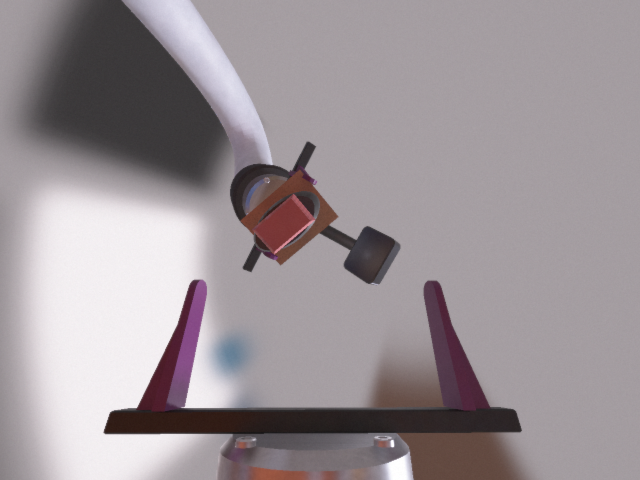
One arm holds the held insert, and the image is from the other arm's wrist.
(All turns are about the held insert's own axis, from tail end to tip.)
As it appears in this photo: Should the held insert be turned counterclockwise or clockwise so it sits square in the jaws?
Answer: Counterclockwise

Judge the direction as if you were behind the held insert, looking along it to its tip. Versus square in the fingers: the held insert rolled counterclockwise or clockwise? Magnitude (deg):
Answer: Counterclockwise, 22°
